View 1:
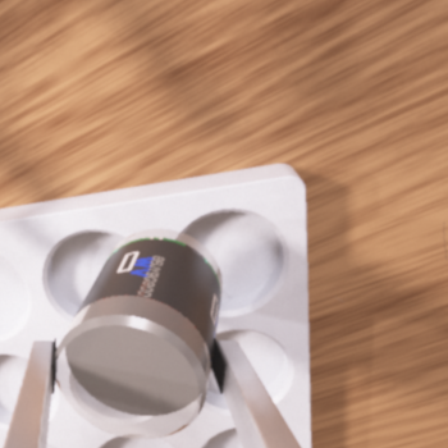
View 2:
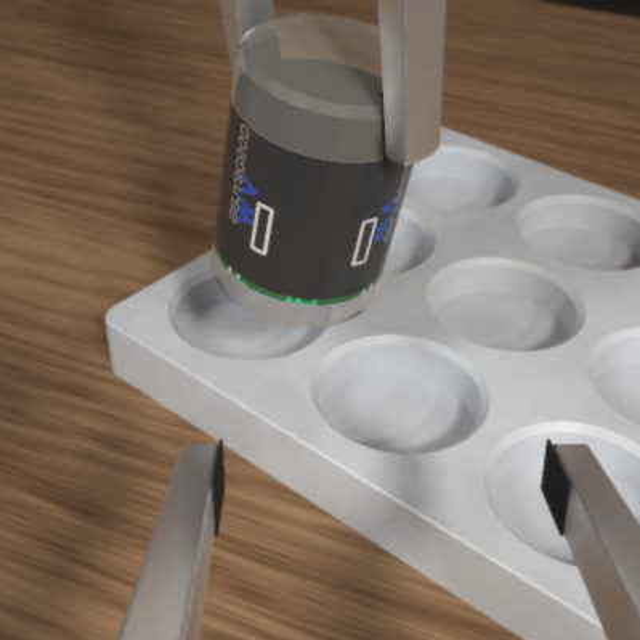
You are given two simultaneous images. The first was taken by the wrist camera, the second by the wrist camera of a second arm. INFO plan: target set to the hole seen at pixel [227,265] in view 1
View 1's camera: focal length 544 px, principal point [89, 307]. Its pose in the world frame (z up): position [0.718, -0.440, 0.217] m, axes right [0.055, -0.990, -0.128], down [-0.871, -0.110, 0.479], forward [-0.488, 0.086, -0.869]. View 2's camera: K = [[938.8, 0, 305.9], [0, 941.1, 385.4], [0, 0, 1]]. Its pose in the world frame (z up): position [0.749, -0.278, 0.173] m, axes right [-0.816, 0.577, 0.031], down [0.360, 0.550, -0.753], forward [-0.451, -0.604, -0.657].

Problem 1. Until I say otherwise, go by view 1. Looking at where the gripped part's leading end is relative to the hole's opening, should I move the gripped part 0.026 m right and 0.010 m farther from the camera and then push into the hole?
Not yet. Swing the gripped part's rear end 9° right, pivoting on its leading end. Then make that move, and slide it straight in.
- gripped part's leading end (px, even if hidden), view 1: [162, 281]
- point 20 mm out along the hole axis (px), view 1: [232, 286]
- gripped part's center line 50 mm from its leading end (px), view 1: [135, 358]
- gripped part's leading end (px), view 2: [294, 275]
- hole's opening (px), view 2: [250, 308]
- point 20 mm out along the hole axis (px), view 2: [249, 253]
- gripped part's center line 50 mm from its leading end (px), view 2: [328, 109]
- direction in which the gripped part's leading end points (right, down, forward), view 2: [-0.17, 0.69, 0.71]
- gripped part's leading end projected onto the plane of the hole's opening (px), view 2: [291, 360]
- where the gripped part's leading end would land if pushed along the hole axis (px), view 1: [163, 251]
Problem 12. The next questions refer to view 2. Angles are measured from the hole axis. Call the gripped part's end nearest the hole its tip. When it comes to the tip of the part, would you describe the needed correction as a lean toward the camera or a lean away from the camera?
Toward
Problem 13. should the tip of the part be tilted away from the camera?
no
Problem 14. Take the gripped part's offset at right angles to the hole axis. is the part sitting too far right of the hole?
yes
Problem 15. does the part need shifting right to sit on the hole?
no
